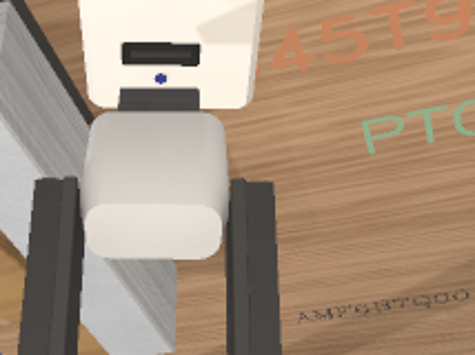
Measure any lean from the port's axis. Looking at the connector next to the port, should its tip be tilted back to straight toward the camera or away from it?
Its tip should be tilted back toward the camera.
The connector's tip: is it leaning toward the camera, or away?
away
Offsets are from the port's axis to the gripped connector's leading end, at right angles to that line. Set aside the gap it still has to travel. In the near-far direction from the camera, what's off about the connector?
It's too near the camera.
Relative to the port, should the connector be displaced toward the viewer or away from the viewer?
Away from the viewer
